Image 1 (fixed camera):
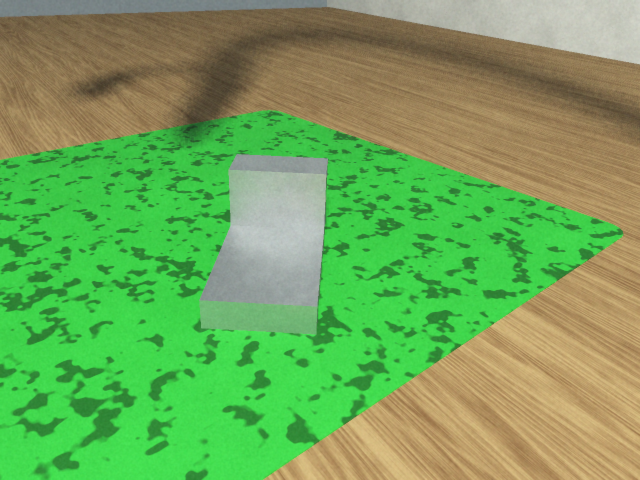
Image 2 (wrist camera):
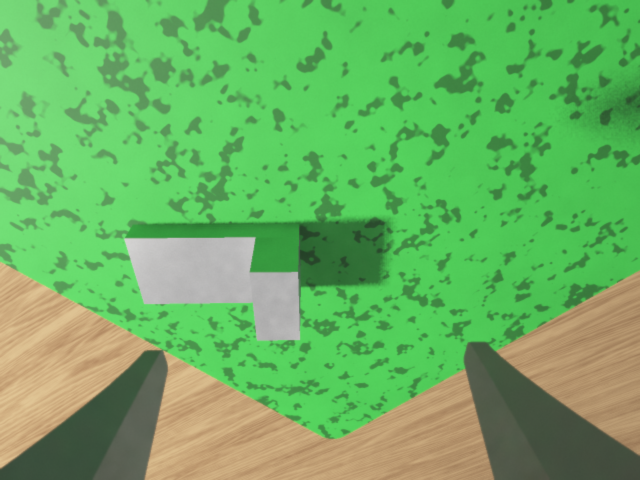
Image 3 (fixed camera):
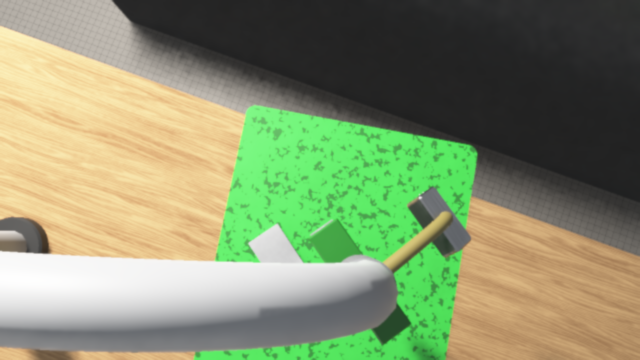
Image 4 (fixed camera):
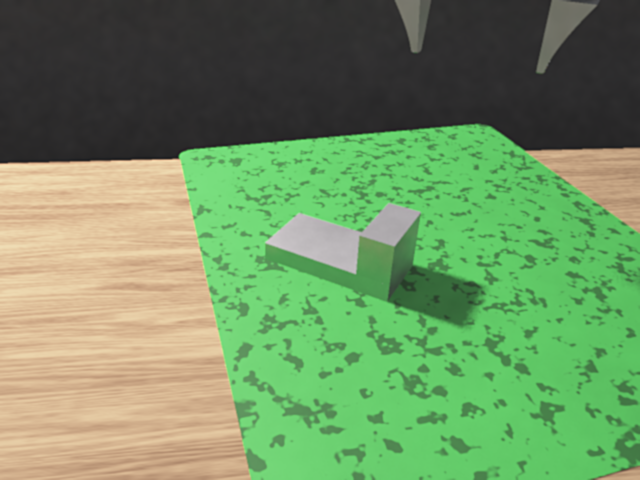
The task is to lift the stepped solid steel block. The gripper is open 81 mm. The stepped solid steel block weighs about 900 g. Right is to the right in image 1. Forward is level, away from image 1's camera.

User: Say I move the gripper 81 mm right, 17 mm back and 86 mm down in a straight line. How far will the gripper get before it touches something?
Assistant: All the way
